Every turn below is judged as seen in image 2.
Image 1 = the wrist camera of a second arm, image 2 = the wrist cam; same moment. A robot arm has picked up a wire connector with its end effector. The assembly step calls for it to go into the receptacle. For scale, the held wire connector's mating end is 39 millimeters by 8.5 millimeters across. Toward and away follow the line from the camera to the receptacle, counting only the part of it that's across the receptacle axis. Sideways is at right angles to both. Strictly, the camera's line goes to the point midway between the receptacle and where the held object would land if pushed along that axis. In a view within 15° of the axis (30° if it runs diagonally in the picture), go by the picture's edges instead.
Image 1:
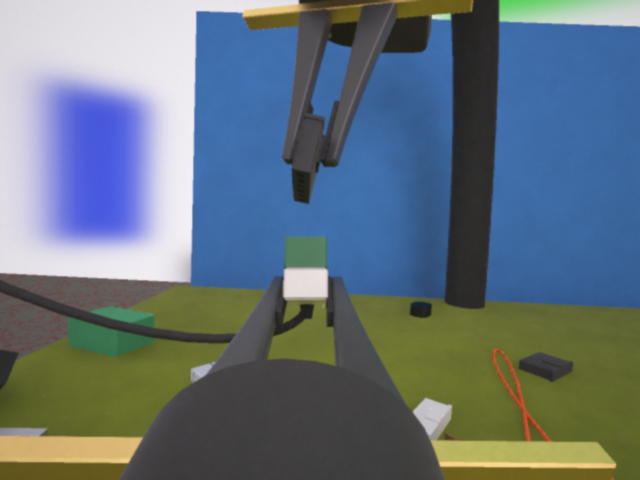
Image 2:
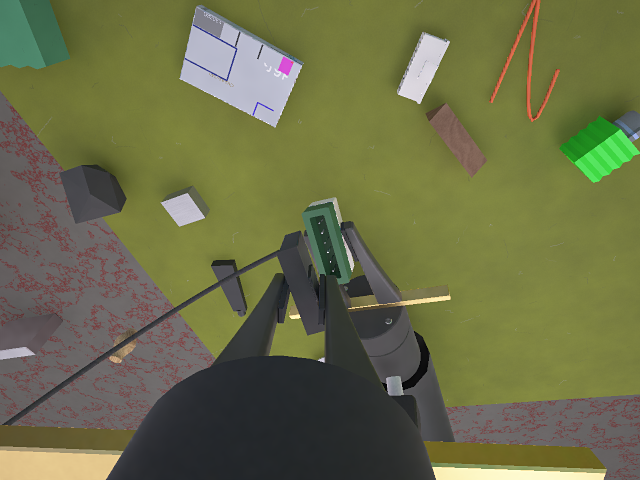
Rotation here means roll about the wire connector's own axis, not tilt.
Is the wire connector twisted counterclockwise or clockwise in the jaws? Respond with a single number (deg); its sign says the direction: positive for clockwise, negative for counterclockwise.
-19.9
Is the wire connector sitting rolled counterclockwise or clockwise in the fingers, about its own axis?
Counterclockwise
